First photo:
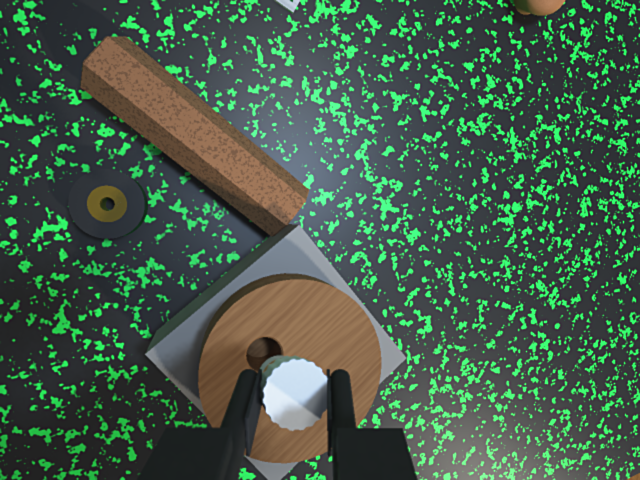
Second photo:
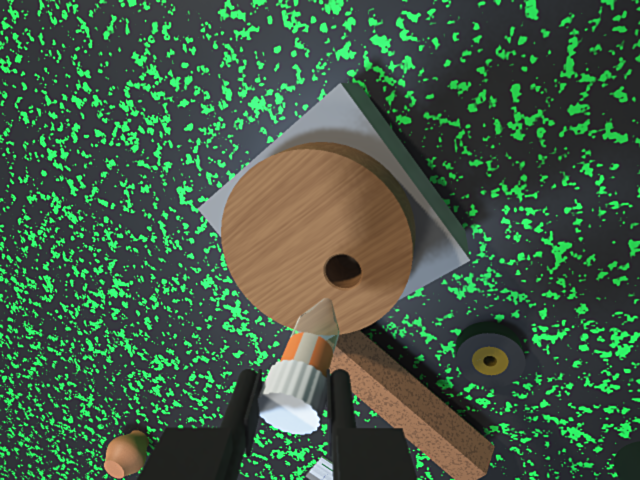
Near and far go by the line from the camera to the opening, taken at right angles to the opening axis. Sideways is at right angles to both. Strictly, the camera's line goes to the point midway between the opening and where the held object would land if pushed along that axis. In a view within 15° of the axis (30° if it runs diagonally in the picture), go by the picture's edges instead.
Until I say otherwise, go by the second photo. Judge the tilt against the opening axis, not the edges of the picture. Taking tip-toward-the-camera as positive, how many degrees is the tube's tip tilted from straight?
12 degrees
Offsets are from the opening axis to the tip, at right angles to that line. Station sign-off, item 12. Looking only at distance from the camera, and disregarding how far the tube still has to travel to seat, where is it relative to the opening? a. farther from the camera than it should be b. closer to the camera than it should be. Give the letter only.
a
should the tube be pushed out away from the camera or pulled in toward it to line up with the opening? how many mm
pulled in toward the camera, 1 mm
